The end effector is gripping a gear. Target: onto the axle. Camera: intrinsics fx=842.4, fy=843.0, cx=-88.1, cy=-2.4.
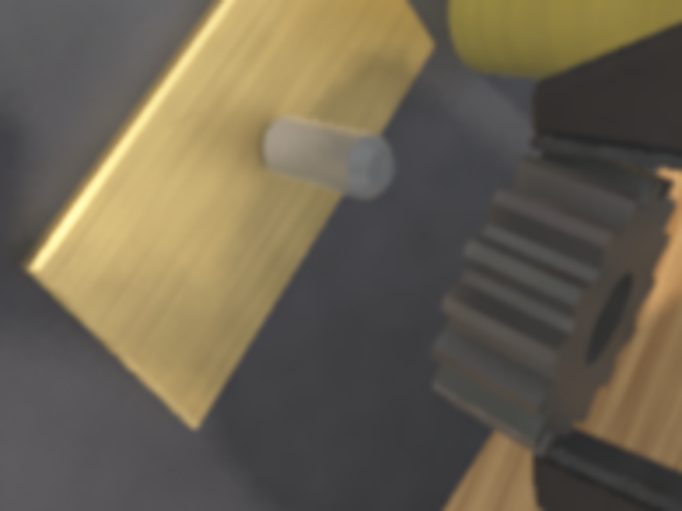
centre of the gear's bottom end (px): (505, 271)
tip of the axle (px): (381, 169)
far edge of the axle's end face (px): (393, 173)
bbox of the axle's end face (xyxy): [367, 149, 394, 189]
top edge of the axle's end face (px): (385, 149)
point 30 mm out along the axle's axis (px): (610, 227)
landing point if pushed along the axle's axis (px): (280, 198)
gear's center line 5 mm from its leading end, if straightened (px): (556, 287)
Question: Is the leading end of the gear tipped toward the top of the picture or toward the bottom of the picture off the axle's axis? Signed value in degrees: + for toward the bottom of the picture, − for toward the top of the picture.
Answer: -9
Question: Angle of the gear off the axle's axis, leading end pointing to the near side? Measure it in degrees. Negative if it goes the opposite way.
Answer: 12
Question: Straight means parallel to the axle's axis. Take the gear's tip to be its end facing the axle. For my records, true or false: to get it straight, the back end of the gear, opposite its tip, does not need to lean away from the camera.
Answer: True
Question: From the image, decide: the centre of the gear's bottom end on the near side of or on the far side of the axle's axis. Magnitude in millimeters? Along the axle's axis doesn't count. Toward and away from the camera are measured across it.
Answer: near side, 20.6 mm
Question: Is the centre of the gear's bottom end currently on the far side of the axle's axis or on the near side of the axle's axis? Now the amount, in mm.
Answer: near side, 20.6 mm
